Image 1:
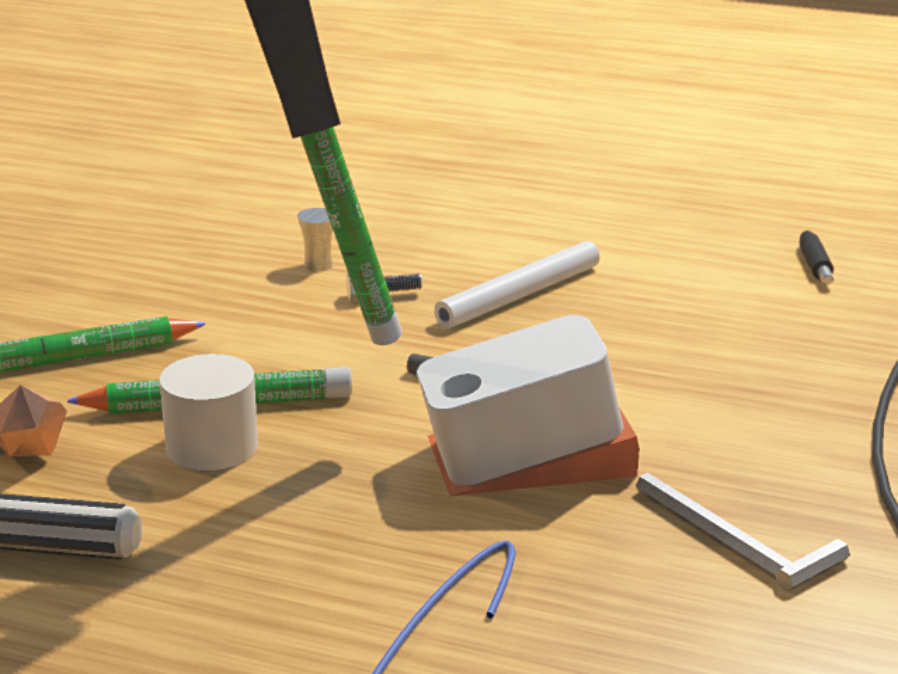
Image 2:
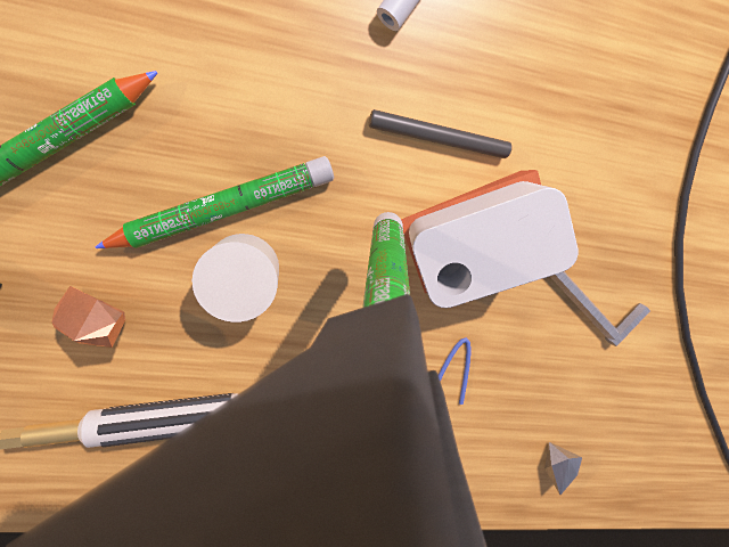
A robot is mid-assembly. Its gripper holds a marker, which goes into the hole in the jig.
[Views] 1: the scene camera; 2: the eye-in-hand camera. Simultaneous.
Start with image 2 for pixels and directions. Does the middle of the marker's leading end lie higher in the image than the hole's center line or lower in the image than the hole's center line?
Higher
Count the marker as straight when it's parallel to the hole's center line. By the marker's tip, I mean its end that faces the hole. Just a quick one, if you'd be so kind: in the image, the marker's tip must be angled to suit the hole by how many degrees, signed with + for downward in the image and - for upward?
+6°
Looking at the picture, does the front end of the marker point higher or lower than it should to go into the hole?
higher
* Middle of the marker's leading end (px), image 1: (387, 337)
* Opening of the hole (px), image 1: (460, 385)
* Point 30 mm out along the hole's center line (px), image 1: (441, 314)
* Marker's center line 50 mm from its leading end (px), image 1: (349, 226)
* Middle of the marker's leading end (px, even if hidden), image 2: (388, 225)
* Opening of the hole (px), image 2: (454, 279)
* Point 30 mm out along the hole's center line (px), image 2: (467, 304)
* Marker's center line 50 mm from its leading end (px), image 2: (387, 273)
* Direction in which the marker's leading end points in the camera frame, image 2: [0.06, -0.39, 0.92]
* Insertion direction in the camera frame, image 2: [0.06, -0.30, 0.95]
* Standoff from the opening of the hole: 8.7 mm
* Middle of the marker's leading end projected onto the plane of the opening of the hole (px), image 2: (387, 222)
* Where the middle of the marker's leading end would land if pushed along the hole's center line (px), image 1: (393, 357)
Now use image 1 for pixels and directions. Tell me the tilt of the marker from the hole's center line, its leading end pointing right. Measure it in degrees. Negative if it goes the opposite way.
2
